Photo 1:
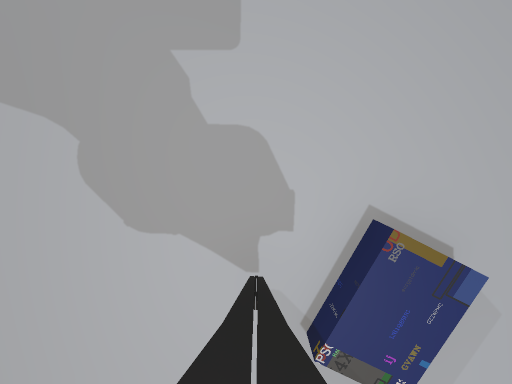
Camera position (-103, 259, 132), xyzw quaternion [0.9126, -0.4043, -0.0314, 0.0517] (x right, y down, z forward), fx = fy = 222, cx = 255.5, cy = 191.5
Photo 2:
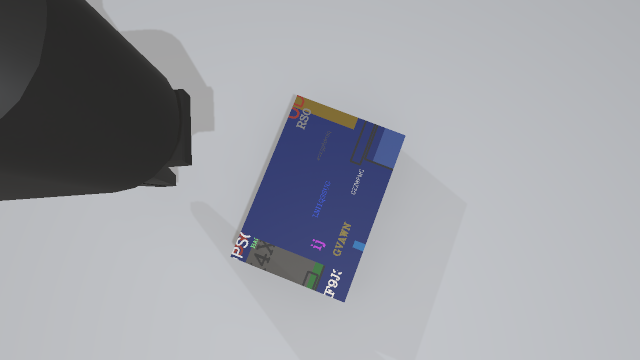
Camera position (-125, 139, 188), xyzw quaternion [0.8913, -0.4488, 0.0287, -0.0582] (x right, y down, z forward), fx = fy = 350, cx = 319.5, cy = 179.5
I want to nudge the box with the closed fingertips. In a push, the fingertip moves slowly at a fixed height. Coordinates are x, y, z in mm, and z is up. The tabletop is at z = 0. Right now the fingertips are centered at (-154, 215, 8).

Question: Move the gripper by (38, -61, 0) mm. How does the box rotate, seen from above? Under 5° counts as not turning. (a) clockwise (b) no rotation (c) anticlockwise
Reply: b

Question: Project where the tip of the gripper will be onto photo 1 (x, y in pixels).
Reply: (376, 300)

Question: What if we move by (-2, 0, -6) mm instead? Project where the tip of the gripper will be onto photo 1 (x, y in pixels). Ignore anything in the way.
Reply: (254, 276)
